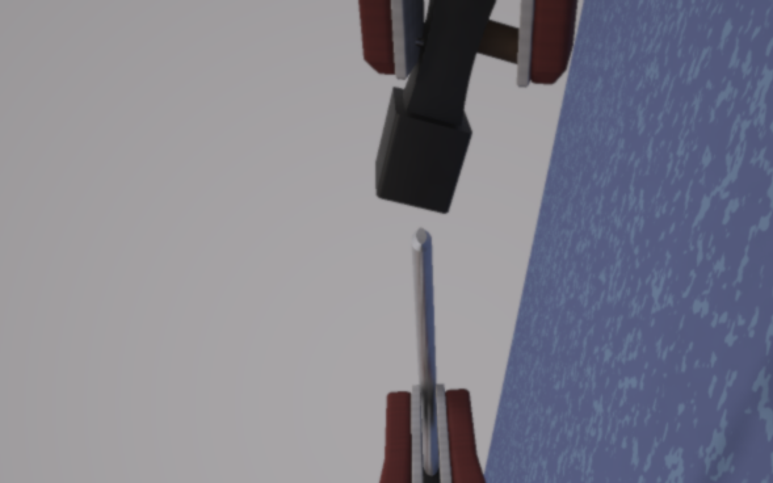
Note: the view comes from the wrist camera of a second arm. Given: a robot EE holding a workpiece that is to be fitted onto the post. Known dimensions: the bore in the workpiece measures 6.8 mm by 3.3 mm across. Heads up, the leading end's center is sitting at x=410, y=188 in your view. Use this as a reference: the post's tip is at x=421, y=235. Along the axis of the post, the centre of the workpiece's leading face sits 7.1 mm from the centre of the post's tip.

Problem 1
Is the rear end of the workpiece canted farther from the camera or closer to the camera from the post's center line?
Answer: farther
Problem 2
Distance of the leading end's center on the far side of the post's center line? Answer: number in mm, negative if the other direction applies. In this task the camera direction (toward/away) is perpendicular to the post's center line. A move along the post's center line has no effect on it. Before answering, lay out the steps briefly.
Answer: Leading end at x=410, y=188, post at x=421, y=235
Gap along the axis ≈ 7.1 mm
Pushed straight on, it lands at x=412, y=234
Its miss has a component of 2.1 px farther from the camera
Scale that way ≈ 3.41 px/mm
Offset = 2.1 / 3.41 = 0.6 mm
=> 0.6
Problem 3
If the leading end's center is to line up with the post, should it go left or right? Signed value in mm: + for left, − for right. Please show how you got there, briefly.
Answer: Leading end at x=410, y=188, post at x=421, y=235
Gap along the axis ≈ 7.1 mm
Pushed straight on, it lands at x=412, y=234
Its miss has a component of 8.9 px left
Scale that way ≈ 6.82 px/mm
Offset = 8.9 / 6.82 = 1.3 mm
=> -1.3
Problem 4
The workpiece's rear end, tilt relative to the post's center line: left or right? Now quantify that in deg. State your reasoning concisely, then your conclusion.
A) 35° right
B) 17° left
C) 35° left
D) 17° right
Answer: Leading end at x=410, y=188
20 mm back along its center line: x=450, y=37
If it were straight, that would be at x=402, y=35
The difference has a component of 48.6 px right
At about 8.07 px/mm, that's 48.6 / 8.07 = 6.0 mm
Its rear end leans asin(6.0 / 20) = 17° that way, so its leading end points left
=> D
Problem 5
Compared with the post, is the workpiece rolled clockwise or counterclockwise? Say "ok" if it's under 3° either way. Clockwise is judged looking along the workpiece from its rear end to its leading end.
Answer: ok
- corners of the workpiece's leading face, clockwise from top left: x=374, y=163, x=440, y=180, x=448, y=215, x=375, y=198
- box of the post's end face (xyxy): [416, 227, 426, 244]
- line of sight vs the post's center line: 61°
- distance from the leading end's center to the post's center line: 1.4 mm
